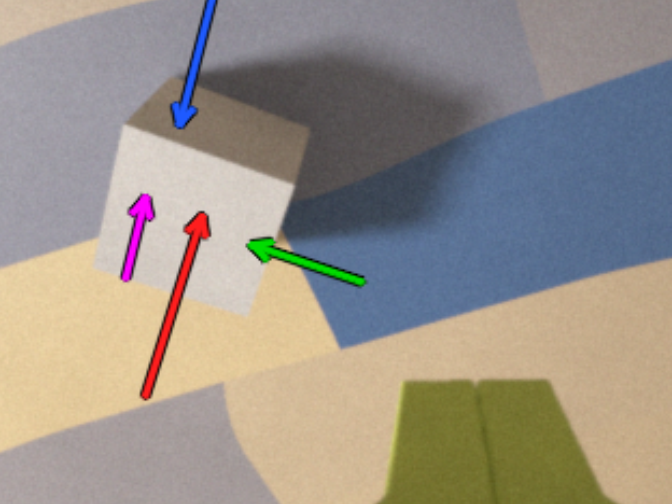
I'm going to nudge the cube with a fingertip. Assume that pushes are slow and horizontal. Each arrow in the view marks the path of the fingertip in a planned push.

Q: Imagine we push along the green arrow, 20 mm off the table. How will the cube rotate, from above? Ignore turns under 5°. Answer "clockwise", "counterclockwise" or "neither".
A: clockwise
